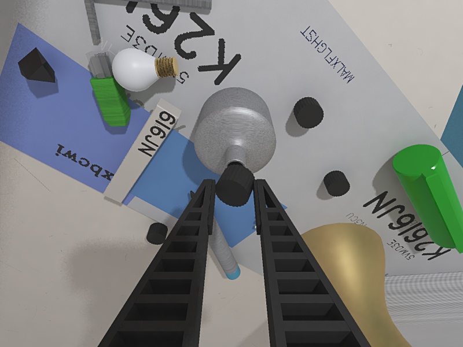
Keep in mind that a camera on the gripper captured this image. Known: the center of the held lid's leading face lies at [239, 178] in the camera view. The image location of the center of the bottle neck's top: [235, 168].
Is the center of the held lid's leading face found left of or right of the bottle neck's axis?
right
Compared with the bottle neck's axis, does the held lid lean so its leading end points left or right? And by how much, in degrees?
right, 19°
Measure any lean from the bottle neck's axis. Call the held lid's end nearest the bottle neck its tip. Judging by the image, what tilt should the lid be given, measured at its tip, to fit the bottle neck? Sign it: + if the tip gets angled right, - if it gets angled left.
-19°
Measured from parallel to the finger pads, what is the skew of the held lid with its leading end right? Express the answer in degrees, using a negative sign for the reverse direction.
19
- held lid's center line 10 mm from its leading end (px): [233, 189]
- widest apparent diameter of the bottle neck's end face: 22 px
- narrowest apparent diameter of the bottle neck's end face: 17 px
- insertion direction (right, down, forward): [0.00, -0.59, 0.81]
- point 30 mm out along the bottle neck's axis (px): [235, 204]
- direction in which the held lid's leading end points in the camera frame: [0.32, -0.58, 0.75]
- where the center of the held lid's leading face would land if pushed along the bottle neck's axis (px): [238, 169]
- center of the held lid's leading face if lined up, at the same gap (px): [235, 177]
